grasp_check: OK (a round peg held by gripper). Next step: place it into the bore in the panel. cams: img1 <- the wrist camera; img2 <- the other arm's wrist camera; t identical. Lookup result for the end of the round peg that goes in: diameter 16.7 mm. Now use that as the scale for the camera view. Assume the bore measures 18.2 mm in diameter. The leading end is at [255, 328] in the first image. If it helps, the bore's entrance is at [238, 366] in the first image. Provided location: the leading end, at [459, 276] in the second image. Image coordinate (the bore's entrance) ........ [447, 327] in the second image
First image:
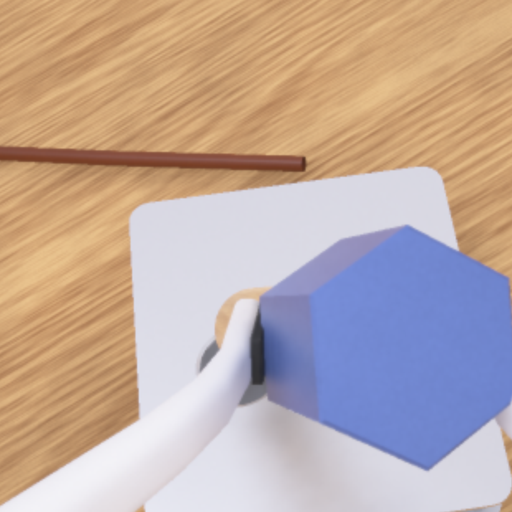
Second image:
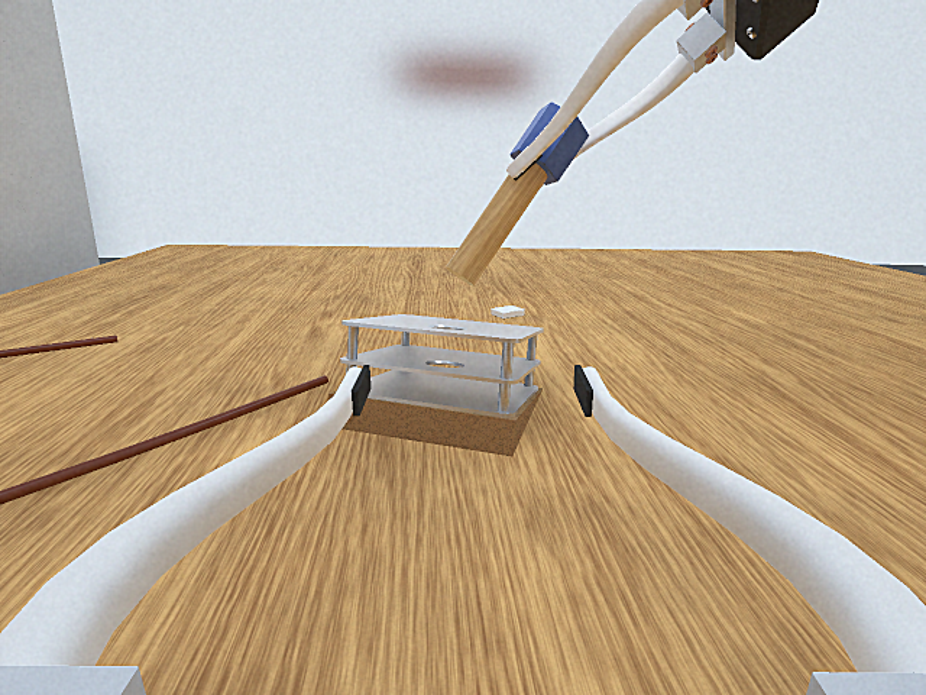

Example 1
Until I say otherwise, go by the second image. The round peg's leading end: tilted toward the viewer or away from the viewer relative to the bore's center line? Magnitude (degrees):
7° toward
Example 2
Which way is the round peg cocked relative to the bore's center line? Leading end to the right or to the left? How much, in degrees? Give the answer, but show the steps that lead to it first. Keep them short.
Leading end at [459, 276]
50 mm back along its center line: [517, 192]
If it were straight, that would be at [467, 171]
The difference has a component of 51.6 px to the right
At about 2.07 px/mm, that's 51.6 / 2.07 = 24.9 mm
Its rear end leans asin(24.9 / 50) = 30° that way, so its leading end points to the left
Answer: 30° left
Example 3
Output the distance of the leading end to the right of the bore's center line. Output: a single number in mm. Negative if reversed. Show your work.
Leading end at [459, 276], bore at [447, 327]
Gap along the axis ≈ 24.8 mm
Pushed straight in, it lands at [456, 327]
Its miss has a component of 8.5 px to the right
Scale that way ≈ 2.04 px/mm
Offset = 8.5 / 2.04 = 4.2 mm
Answer: 4.2
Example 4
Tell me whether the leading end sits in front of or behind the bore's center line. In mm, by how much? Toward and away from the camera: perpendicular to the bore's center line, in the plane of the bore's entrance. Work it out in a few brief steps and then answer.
The second image: leading end at [459, 276], bore at [447, 327]
The first image: leading end at [255, 328], bore at [238, 366]
Let g be the gap along the axis, d the offset away from the second image's camera, and s the offset to the right in the second image
s ≈ 4.2 mm
In the second image it looks 25.2 mm out along the axis: 1.0 g + 0.09 d = 25.2
In the first image it looks 5.4 mm across the axis (right is positive): 0.99 d + 0.13 s = 5.4
Solving: g = 24.8 mm, d = 4.9 mm
Answer: 4.9 mm behind
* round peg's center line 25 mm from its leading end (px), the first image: [283, 331]
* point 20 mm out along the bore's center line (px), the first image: [228, 330]
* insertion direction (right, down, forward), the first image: [0.01, 0.46, 0.89]
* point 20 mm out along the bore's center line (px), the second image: [450, 286]
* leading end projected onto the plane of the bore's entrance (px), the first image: [265, 372]
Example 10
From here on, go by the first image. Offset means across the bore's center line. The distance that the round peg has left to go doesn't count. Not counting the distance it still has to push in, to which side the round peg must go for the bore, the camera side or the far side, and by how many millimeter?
To the far side, 3.4 mm.
